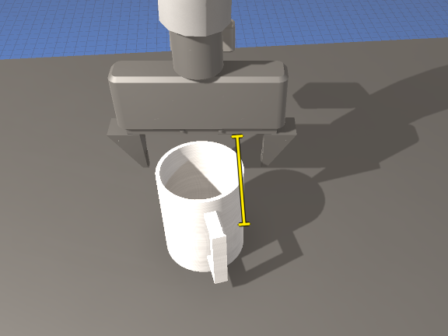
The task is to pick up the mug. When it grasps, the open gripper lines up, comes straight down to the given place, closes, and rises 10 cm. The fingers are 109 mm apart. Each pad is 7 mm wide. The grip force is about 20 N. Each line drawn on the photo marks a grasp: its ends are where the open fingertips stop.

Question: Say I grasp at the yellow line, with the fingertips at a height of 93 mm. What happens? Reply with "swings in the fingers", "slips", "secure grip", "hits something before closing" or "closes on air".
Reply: slips
